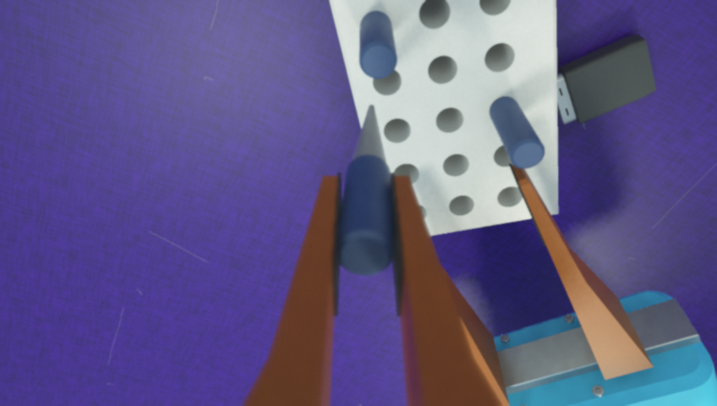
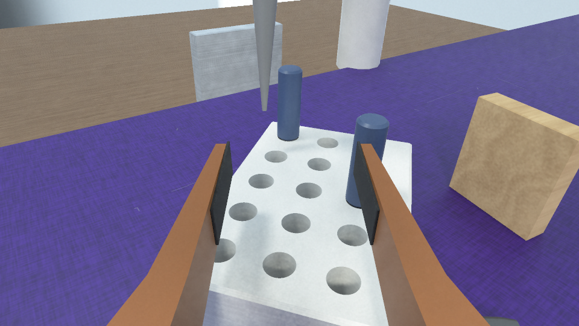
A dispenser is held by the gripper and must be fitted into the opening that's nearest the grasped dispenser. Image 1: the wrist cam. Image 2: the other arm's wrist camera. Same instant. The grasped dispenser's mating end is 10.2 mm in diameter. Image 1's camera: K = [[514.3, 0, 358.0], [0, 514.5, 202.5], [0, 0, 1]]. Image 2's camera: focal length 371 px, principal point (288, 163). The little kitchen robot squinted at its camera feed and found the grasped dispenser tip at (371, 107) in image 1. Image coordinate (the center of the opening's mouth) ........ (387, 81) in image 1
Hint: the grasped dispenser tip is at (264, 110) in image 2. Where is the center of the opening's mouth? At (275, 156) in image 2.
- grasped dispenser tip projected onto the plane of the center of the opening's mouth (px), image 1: (370, 82)
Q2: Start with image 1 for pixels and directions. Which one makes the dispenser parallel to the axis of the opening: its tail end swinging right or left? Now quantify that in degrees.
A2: 1.4 degrees right
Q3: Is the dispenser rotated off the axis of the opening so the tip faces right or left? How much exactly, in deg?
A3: 1.4 degrees right
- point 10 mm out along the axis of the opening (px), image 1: (388, 92)
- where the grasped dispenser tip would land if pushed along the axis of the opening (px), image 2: (264, 153)
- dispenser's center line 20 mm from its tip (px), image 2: (264, 64)
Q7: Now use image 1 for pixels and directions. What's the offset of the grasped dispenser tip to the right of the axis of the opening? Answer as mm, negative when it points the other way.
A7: -6.1
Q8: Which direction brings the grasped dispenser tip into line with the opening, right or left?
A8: right
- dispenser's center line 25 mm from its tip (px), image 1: (370, 137)
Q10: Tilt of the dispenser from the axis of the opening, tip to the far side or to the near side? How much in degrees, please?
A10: 3.9 degrees to the far side
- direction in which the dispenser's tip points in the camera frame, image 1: [0.04, -0.51, 0.86]
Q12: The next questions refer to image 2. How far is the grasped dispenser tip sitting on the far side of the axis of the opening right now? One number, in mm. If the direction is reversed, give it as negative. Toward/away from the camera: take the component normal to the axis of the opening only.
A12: +2.9
